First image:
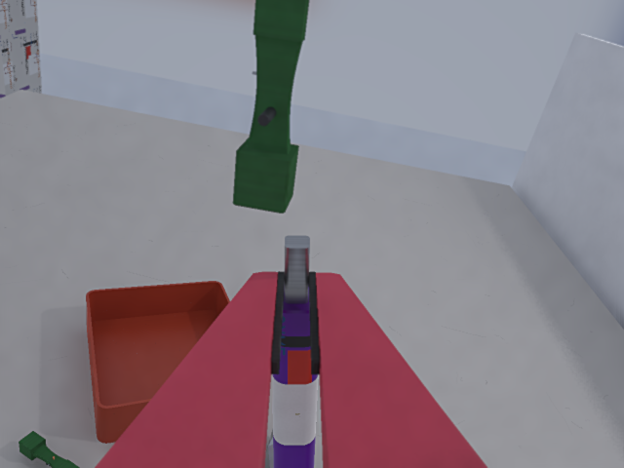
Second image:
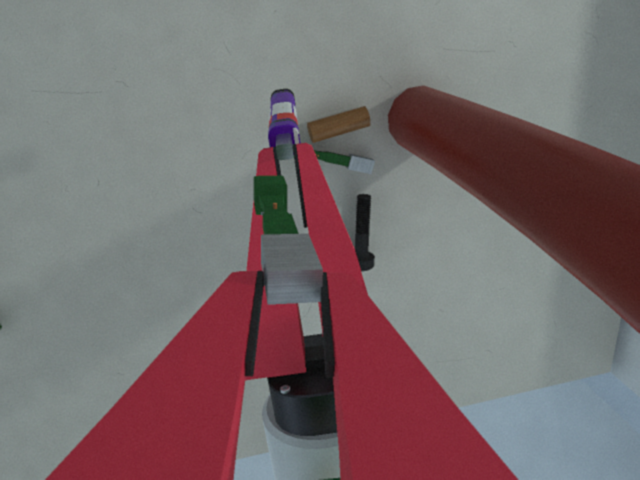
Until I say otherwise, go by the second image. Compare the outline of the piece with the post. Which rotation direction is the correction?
Counterclockwise
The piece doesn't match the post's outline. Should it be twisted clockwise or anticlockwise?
anticlockwise
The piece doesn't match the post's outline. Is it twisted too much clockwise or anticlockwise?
clockwise
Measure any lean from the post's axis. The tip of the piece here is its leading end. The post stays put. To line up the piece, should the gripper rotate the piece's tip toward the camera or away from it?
Rotate the tip 3° toward the camera.
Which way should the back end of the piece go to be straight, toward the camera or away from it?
Away from the camera, by 3°.
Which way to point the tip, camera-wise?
Toward the camera.
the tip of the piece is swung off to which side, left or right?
left
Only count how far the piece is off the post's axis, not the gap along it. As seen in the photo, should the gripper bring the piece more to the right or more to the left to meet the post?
It should bring it more to the right.
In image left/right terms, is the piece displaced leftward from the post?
Yes
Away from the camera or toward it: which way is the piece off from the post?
away
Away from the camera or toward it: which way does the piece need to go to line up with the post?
toward
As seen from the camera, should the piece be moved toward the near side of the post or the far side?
near
